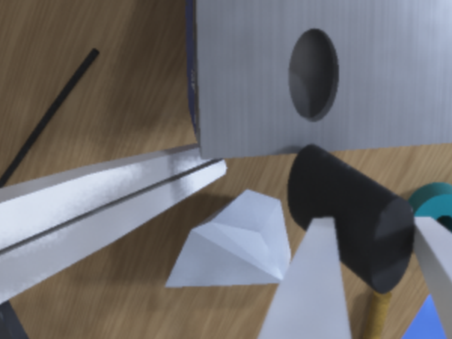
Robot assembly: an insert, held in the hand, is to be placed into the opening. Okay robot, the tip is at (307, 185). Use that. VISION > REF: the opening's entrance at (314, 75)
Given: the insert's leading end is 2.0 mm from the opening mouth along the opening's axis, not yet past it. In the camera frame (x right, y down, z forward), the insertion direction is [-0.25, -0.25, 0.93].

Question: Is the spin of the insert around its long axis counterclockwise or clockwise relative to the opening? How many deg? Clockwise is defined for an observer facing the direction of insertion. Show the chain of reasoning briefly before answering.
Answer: Across its tip, its midline runs from (306, 223) to (309, 145)
Matched to the opening, that would run from (306, 223) to (309, 145)
So it's rolled about 0°
Final answer: 0 deg
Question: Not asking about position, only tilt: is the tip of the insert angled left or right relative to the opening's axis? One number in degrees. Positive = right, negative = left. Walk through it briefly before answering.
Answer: Tip at (307, 185)
30 mm back along its center line: (374, 235)
If it were straight, that would be at (342, 232)
The difference has a component of 35.2 px right
At about 4.31 px/mm, that's 35.2 / 4.31 = 8.2 mm
Its tail end leans asin(8.2 / 30) = 16° that way, so its tip points left
Final answer: -16
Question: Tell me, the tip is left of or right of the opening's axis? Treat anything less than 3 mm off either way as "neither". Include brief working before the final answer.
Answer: Tip at (307, 185), opening at (314, 75)
Gap along the axis ≈ 2.0 mm
Pushed straight in, it lands at (305, 183)
Its miss has a component of 8.3 px left
Scale that way ≈ 3.72 px/mm
Offset = 8.3 / 3.72 = 2.2 mm
Final answer: neither
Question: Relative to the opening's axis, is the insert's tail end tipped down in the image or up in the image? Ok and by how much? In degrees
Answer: 5 deg down
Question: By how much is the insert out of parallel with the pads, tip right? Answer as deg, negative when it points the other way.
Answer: -30
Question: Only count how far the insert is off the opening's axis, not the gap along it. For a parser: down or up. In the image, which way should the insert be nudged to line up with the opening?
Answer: up
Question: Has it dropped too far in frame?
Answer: Yes
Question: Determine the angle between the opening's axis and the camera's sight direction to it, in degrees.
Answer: 18
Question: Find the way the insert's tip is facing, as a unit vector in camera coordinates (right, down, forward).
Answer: [-0.51, -0.30, 0.81]
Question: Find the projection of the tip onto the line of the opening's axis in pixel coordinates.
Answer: (316, 77)
